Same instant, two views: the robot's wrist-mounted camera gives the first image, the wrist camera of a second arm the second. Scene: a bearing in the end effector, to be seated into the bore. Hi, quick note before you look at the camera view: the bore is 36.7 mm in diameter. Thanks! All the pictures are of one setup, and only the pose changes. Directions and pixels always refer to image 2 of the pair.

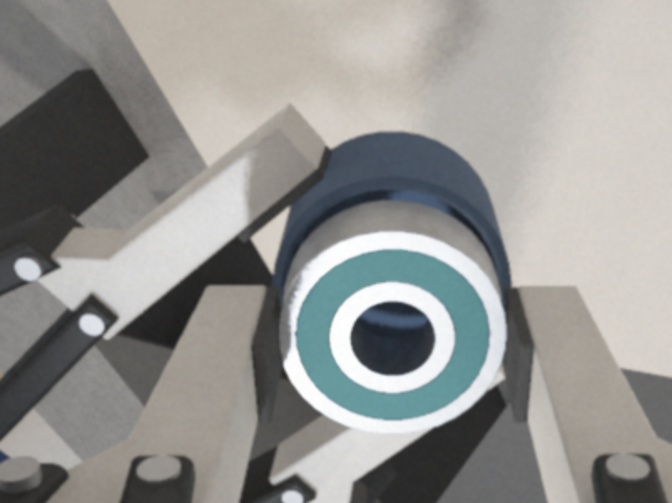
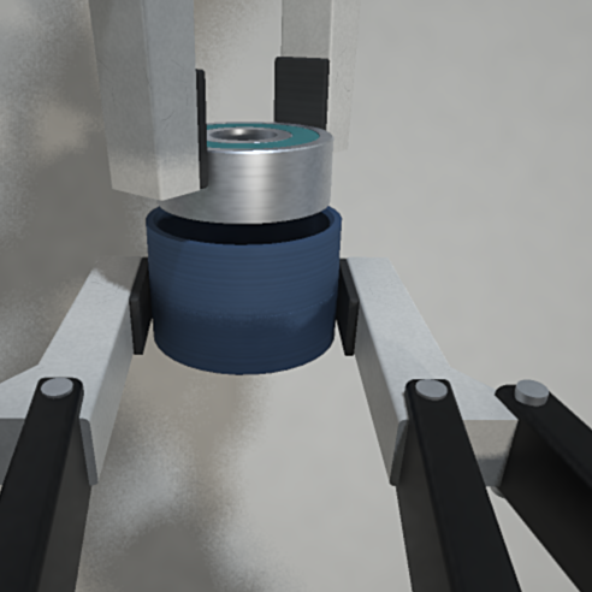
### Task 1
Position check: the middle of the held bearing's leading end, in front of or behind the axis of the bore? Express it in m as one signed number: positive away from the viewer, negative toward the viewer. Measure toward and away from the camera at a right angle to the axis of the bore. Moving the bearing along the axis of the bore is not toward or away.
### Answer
0.000
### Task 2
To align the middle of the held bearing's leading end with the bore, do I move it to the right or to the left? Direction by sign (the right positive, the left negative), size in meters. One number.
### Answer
0.000
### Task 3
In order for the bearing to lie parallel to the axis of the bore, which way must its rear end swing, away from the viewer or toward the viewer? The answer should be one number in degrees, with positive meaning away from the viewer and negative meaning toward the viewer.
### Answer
0.0
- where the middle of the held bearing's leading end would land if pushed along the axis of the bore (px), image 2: (243, 216)
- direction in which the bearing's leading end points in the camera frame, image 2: [0.00, 0.91, 0.42]

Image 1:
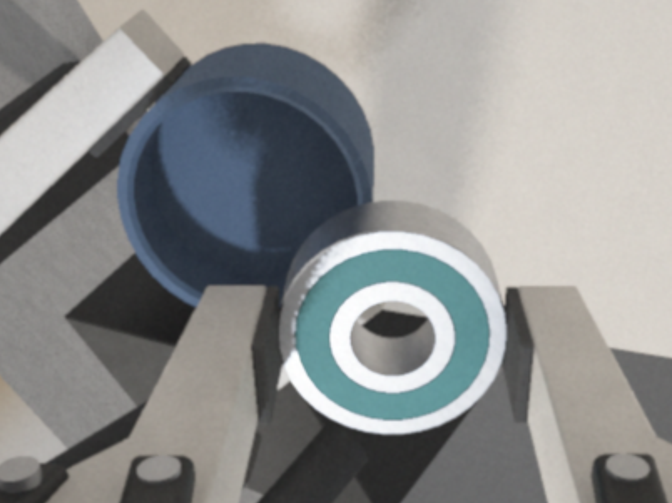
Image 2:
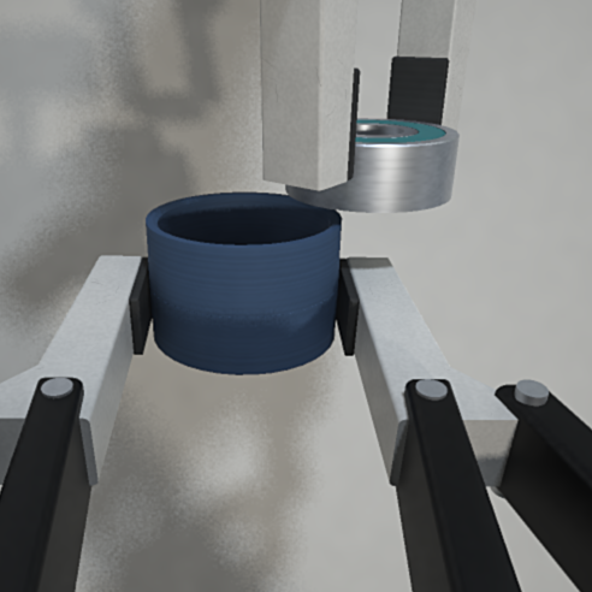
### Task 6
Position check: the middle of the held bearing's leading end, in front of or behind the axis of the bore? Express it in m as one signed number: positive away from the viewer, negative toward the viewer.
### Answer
0.011
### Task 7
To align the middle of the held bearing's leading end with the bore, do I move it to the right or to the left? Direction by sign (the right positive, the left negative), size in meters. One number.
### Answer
-0.026
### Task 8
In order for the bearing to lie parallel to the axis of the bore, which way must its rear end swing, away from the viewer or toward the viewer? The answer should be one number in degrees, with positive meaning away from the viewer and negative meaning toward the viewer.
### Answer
0.0
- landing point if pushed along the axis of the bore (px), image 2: (365, 205)
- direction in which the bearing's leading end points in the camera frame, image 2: [0.00, 0.91, 0.41]

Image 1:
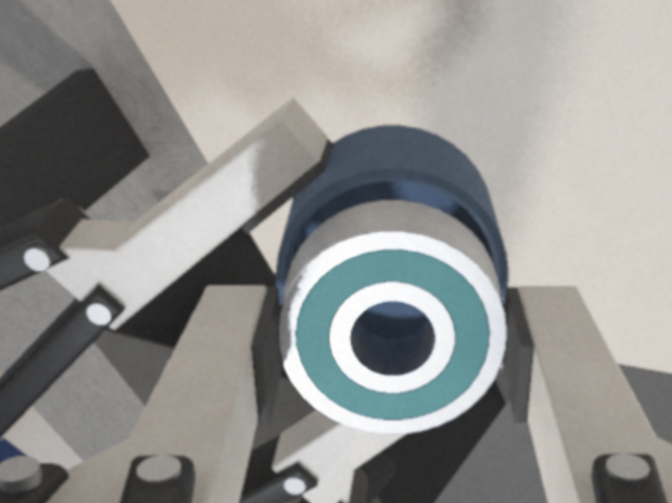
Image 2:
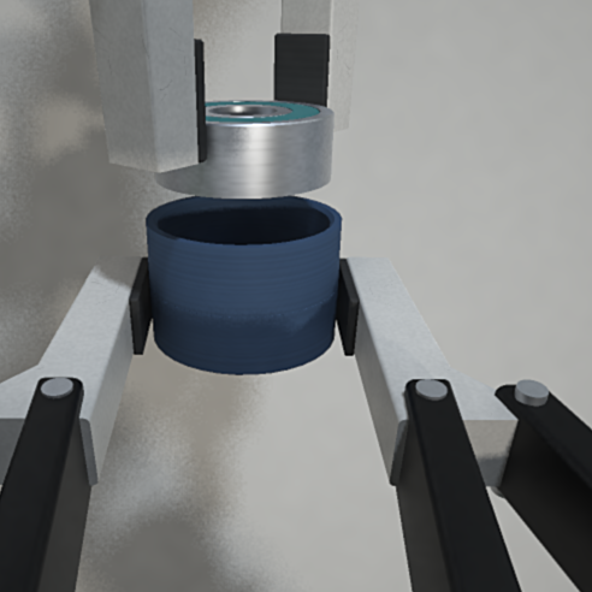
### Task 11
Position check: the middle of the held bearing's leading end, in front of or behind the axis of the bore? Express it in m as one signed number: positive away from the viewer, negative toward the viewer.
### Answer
0.000
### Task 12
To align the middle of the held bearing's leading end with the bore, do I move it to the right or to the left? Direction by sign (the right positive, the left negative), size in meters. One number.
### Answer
0.000
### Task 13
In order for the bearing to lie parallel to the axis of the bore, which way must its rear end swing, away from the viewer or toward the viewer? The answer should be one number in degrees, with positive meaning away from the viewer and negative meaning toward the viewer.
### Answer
0.0
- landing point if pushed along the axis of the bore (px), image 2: (243, 216)
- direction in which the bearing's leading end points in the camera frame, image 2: [0.00, 0.91, 0.42]

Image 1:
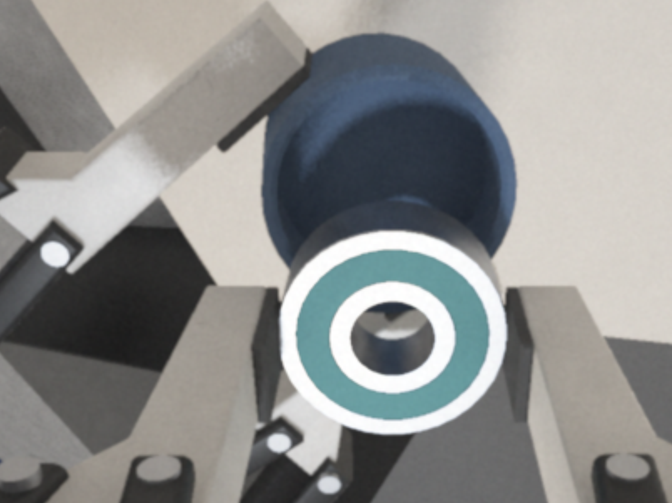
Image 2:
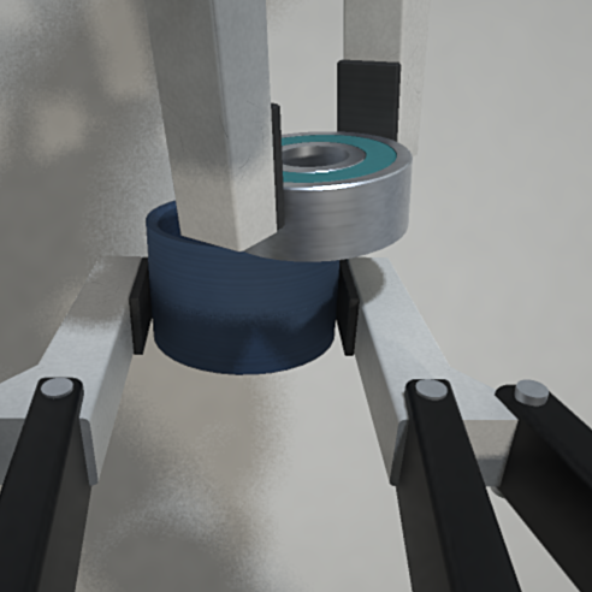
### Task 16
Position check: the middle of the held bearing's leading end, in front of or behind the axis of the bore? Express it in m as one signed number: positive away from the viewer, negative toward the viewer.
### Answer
-0.011
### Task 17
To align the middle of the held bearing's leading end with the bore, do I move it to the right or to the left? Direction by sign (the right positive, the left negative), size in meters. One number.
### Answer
-0.014
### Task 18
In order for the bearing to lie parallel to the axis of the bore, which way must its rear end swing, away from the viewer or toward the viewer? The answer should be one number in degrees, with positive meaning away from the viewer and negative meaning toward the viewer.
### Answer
4.9
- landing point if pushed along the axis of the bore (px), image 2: (312, 232)
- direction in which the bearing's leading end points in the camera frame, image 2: [0.07, 0.87, 0.49]
